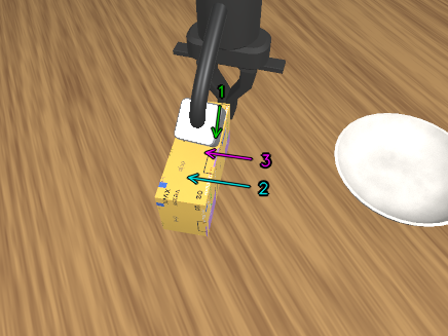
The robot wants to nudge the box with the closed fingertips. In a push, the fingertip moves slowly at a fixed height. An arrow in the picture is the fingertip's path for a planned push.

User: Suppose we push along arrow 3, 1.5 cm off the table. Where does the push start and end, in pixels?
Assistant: From [251, 159] to [206, 152]

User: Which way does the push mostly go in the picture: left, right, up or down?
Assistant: left

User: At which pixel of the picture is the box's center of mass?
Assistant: [197, 164]

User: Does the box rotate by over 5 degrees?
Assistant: Yes.
